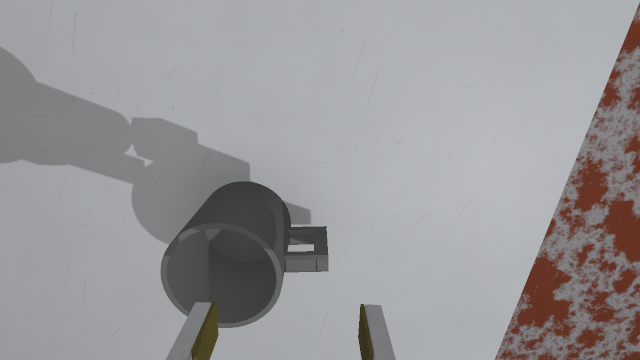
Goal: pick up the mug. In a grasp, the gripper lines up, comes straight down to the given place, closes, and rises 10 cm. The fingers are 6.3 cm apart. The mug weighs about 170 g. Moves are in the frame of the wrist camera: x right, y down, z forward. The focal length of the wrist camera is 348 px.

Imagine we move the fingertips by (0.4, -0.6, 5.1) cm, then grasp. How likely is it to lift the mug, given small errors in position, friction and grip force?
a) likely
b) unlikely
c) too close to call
c

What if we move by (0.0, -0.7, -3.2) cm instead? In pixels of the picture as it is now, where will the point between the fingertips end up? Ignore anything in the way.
(280, 335)

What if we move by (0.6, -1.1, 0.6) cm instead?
(302, 289)

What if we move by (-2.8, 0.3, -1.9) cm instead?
(212, 346)

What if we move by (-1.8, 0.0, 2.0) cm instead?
(257, 303)
